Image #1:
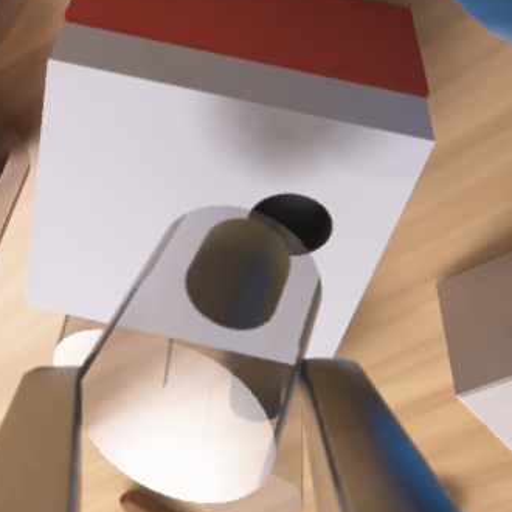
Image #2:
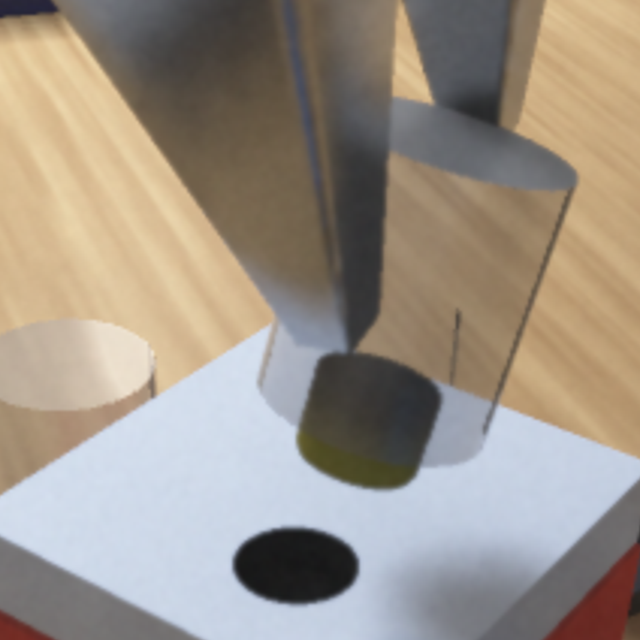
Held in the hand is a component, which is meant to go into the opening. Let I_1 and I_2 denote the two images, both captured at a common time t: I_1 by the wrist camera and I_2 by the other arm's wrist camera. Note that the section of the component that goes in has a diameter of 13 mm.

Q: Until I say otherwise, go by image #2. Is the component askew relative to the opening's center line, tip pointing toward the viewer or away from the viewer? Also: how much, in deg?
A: Toward, 8°
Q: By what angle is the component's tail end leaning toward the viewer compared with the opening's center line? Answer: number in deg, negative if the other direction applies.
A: -8
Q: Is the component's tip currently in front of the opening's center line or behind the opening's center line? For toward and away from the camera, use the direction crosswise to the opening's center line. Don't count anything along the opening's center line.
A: Behind
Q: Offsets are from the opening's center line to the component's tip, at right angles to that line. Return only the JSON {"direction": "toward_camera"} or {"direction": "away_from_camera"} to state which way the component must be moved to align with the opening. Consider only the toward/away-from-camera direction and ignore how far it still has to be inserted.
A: {"direction": "toward_camera"}
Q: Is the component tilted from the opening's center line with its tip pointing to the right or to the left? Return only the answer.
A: Left
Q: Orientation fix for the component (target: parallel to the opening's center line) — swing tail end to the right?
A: No
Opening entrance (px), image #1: [289, 225]
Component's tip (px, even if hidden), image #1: [247, 254]
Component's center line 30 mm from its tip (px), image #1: [180, 402]
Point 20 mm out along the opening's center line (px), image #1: [288, 325]
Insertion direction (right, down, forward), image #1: [0.15, -0.59, 0.79]
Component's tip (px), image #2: [355, 459]
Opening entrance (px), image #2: [296, 564]
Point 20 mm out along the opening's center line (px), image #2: [301, 399]
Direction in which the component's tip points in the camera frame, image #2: [-0.26, 0.83, 0.50]
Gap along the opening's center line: 1.06 cm
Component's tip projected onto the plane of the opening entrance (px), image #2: [350, 542]
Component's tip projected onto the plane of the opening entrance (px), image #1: [250, 206]
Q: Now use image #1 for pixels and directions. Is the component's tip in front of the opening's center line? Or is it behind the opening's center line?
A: In front
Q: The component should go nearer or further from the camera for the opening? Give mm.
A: Further, 3.7 mm.
